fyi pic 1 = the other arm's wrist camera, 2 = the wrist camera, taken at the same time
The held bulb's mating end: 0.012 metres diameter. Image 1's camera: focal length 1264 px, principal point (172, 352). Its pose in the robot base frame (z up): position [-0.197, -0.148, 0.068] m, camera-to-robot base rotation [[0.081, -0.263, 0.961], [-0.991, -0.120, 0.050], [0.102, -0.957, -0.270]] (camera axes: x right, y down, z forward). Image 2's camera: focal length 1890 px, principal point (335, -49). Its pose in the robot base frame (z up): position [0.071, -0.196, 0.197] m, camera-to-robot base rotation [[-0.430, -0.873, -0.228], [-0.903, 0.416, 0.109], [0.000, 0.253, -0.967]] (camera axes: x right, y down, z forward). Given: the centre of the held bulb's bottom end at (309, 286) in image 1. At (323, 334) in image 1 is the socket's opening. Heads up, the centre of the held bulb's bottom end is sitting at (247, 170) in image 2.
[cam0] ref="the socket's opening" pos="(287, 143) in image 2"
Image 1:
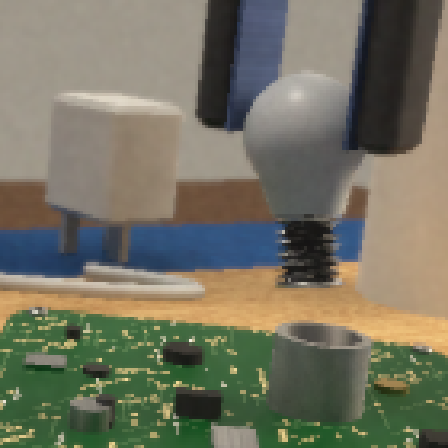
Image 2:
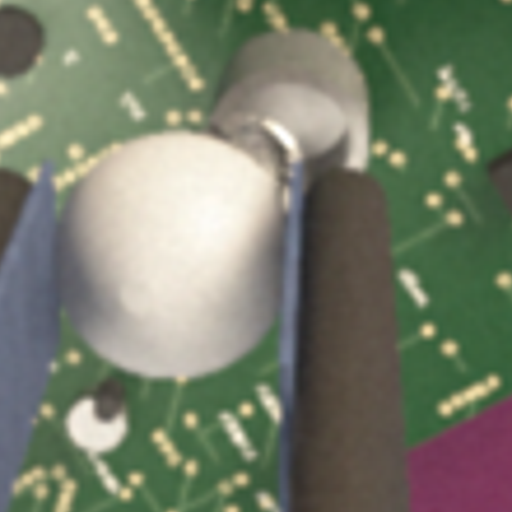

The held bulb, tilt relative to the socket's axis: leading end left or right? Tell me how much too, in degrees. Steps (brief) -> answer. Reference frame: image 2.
Leading end at (247, 170)
30 mm back along its center line: (157, 273)
If it were straight, that would be at (230, 302)
The difference has a component of 76.0 px left
At about 12.06 px/mm, that's 76.0 / 12.06 = 6.3 mm
Its back end leans asin(6.3 / 30) = 12° that way, so its leading end points right
Answer: right, 12 degrees
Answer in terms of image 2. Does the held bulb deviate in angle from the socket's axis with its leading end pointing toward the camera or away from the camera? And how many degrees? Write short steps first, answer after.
Leading end at (247, 170)
30 mm back along its center line: (157, 273)
If it were straight, that would be at (230, 302)
The difference has a component of 18.2 px toward the camera
At about 11.1 px/mm, that's 18.2 / 11.1 = 1.6 mm
Its back end leans asin(1.6 / 30) = 3° that way, so its leading end points away from the camera
Answer: away, 3 degrees
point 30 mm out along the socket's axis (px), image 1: (348, 157)
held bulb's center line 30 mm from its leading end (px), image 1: (304, 106)
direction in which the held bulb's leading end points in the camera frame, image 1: [0.04, 0.99, 0.11]
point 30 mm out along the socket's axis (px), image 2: (279, 265)
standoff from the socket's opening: 7.7 mm
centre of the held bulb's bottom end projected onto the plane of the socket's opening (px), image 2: (250, 143)
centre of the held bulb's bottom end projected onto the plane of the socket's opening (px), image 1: (303, 329)
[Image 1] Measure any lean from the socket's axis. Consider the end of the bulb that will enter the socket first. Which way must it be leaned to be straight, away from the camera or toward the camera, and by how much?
Away from the camera, 9°
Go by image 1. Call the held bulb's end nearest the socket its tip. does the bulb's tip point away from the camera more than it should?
no
